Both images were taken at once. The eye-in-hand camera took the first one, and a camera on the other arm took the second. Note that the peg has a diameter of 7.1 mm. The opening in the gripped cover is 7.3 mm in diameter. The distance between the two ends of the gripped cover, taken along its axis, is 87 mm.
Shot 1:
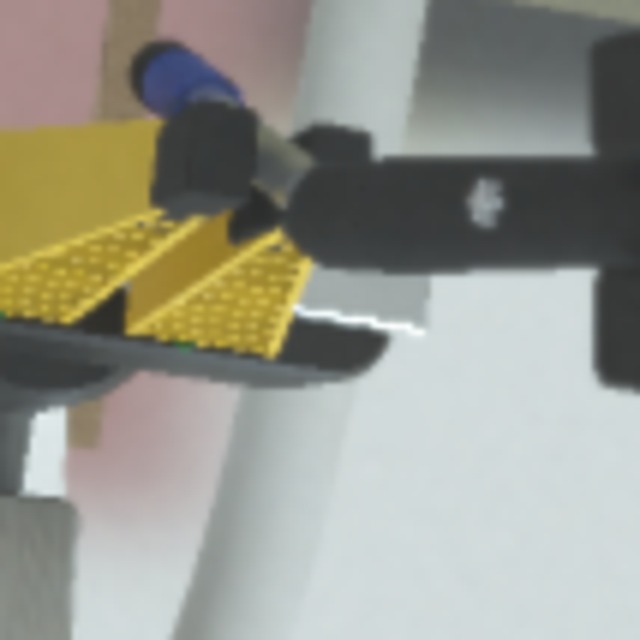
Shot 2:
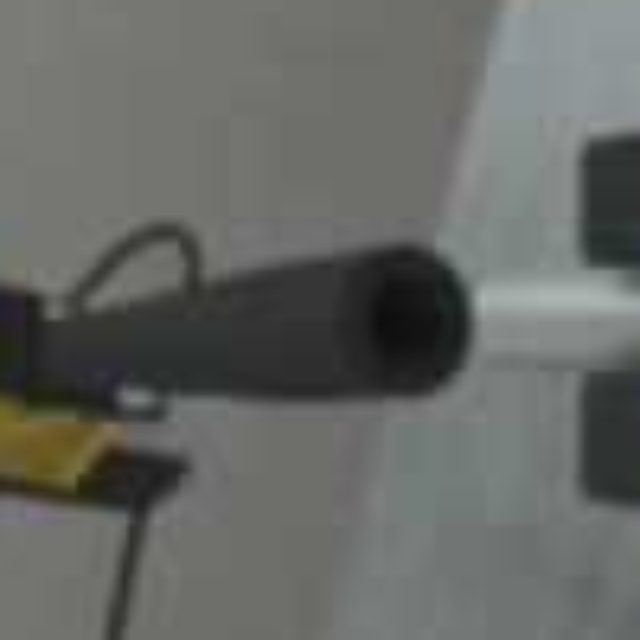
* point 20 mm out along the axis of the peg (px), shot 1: [367, 238]

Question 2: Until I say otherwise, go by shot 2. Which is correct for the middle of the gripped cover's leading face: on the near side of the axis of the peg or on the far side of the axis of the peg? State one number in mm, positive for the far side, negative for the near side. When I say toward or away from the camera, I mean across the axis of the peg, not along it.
0

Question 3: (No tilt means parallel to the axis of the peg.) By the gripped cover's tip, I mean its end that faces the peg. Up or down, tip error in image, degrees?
Up 3°

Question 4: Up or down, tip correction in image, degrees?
Down 3°
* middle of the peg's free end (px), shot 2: [505, 319]
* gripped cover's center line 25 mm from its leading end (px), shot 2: [268, 334]

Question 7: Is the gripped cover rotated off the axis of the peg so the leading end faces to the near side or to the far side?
near side
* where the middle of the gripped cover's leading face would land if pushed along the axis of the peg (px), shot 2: [505, 321]
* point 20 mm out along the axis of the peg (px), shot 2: [322, 319]
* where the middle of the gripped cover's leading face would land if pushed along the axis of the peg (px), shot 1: [311, 194]
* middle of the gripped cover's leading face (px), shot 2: [408, 321]
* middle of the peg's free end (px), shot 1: [312, 194]
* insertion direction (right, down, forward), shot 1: [-0.22, -0.24, 0.94]
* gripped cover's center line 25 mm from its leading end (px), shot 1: [416, 215]
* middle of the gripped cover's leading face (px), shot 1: [337, 215]
